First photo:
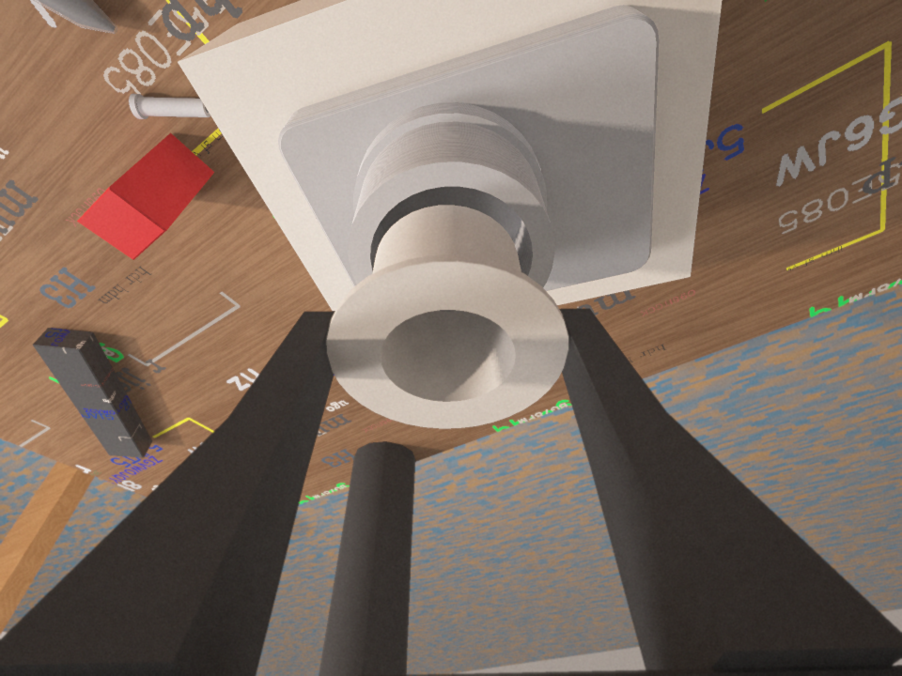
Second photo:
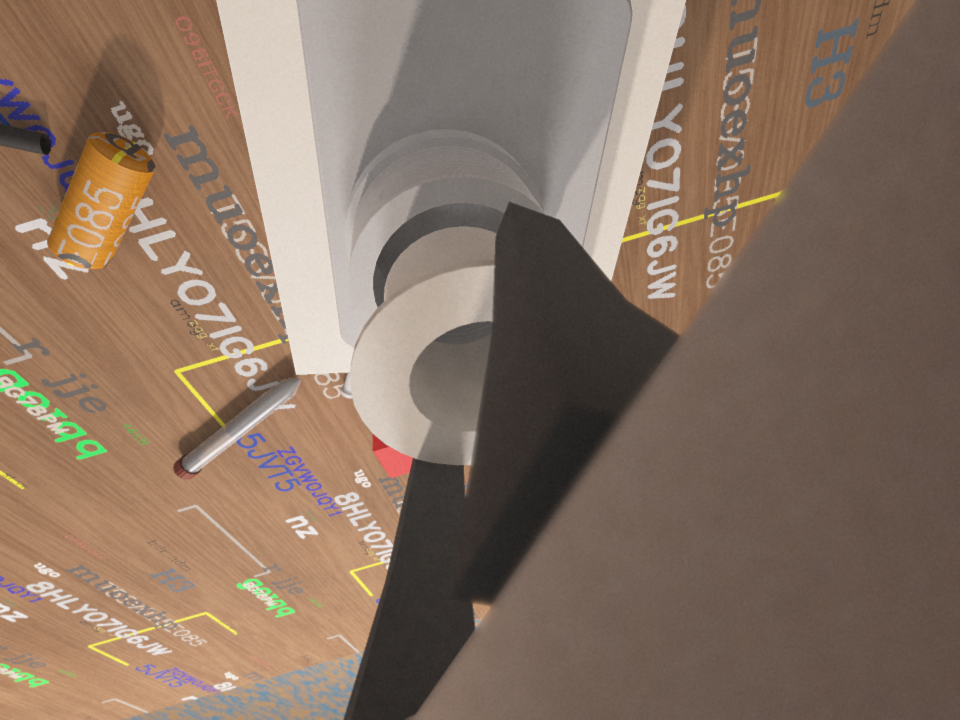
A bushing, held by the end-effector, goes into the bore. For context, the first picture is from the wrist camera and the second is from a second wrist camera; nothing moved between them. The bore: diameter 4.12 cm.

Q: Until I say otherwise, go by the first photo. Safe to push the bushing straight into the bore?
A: Yes. It's lined up and straight, so push it straight in.
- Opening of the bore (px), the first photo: (451, 262)
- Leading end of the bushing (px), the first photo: (447, 270)
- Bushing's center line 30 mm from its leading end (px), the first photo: (448, 358)
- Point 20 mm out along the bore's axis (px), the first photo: (452, 314)
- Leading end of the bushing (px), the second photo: (460, 298)
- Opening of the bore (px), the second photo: (460, 287)
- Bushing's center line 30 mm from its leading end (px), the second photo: (481, 379)
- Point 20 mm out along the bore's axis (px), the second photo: (472, 334)
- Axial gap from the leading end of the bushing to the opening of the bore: 3.3 mm
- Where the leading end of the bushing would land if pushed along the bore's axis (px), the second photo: (458, 291)
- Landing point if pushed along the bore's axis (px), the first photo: (447, 262)

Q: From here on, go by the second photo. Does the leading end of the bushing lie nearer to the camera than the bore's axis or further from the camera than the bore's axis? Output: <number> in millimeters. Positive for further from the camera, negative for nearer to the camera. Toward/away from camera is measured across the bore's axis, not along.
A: 1.0

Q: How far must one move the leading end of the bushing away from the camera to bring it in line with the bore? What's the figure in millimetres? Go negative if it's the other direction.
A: -1.0
